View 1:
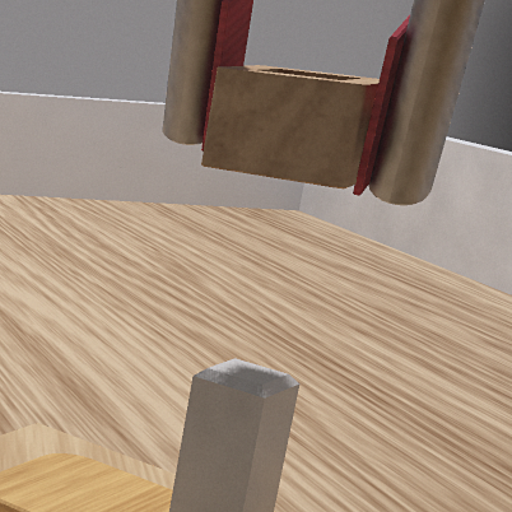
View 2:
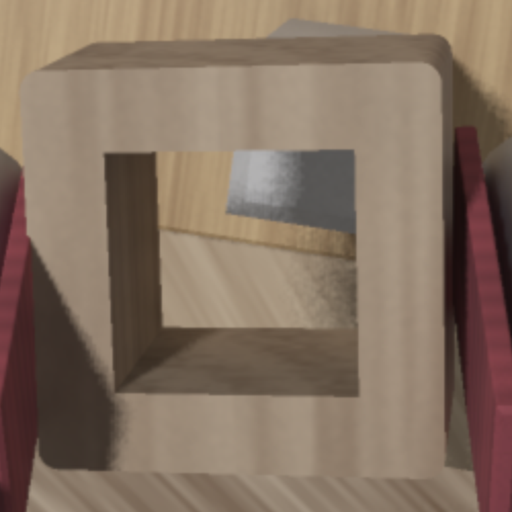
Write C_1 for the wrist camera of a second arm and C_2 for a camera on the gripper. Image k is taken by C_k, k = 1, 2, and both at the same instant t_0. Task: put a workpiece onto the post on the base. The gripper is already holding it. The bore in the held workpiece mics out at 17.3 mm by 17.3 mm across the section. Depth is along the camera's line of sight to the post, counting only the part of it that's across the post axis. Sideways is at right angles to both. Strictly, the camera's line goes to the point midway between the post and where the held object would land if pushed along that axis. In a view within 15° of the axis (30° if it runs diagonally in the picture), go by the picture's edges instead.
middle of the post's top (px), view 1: [248, 371]
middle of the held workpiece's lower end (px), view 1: [290, 171]
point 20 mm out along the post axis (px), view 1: [265, 281]
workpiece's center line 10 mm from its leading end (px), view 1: [299, 122]
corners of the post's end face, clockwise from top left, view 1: [207, 368], [235, 358], [288, 374], [262, 384]
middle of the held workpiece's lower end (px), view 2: [266, 221]
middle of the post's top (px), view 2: [316, 148]
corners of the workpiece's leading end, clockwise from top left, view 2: [79, 42], [452, 33], [455, 401], [95, 395]
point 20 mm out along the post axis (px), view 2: [293, 182]
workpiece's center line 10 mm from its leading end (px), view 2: [249, 246]
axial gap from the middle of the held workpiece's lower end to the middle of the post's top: 44 mm
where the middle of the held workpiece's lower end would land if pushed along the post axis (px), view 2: [321, 139]
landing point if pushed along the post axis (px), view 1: [252, 370]

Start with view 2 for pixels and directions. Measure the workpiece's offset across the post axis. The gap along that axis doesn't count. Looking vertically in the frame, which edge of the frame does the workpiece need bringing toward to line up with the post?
The bottom edge

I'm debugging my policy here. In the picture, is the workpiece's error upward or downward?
Upward

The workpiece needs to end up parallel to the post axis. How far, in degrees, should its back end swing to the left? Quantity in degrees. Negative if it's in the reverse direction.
0

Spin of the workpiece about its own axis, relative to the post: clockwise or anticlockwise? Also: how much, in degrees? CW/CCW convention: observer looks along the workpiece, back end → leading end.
9° anticlockwise

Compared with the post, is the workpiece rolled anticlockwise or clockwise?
anticlockwise
